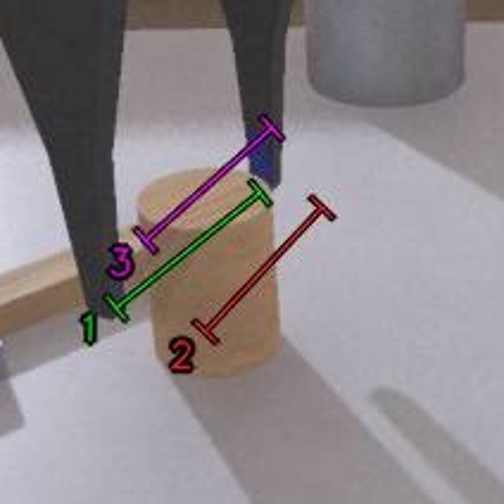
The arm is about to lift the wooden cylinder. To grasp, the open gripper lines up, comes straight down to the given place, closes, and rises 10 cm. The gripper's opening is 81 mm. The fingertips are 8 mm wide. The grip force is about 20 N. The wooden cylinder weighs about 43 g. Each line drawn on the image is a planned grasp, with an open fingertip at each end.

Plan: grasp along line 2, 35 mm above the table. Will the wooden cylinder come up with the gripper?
No.
